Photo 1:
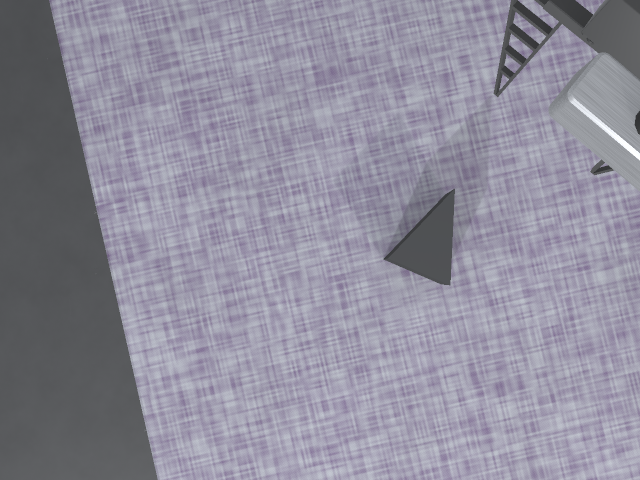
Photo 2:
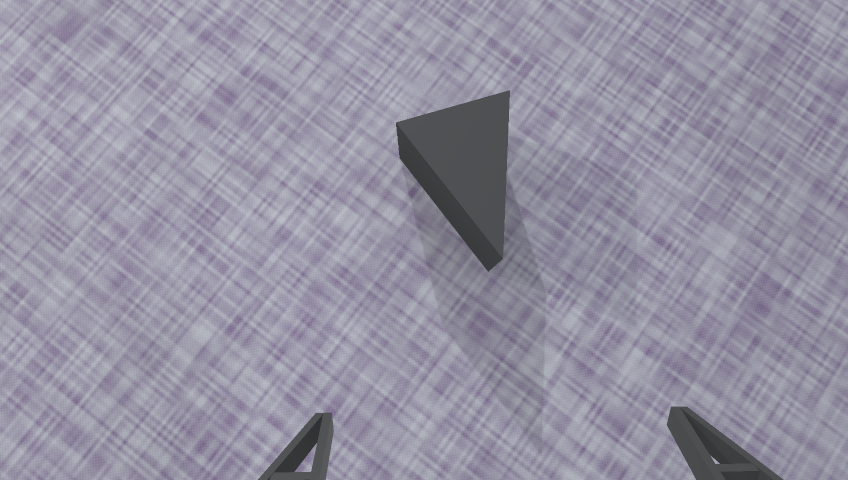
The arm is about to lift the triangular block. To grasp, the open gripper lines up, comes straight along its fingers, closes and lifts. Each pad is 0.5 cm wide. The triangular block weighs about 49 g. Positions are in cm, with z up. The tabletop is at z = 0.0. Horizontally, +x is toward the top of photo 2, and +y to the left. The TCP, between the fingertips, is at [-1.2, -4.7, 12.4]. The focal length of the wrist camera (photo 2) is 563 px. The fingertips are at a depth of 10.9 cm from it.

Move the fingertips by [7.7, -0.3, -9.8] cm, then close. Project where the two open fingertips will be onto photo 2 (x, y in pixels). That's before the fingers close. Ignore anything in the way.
[382, 174] and [550, 172]

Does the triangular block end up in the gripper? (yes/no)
yes
